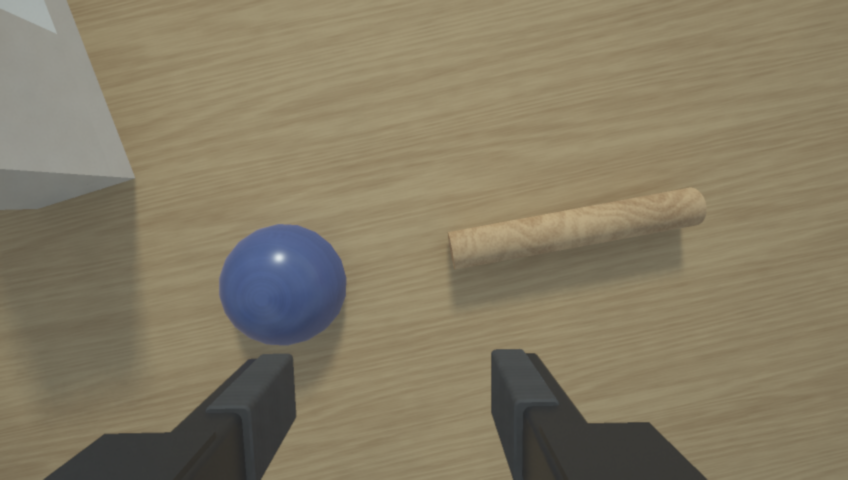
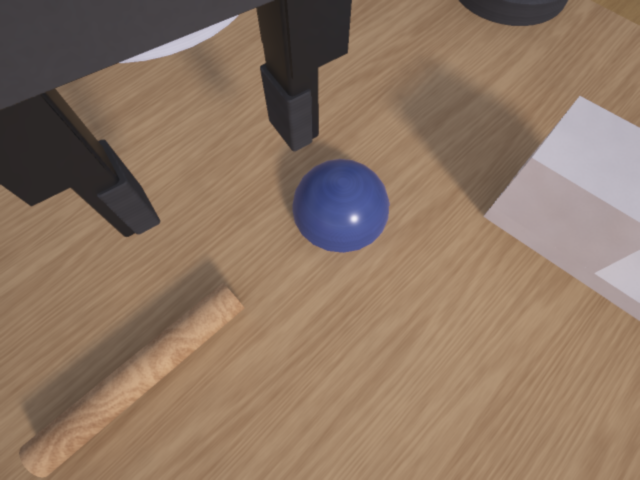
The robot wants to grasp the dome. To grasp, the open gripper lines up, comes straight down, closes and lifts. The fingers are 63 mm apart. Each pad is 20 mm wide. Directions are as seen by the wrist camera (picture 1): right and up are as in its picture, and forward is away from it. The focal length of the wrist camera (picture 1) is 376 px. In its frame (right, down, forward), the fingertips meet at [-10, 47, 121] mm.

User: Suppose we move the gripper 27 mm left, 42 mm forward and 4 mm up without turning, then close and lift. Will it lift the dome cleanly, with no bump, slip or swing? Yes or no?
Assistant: No

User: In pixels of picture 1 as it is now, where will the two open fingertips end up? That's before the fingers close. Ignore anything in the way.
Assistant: [267, 338] and [412, 335]

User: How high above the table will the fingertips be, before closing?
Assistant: 16 mm
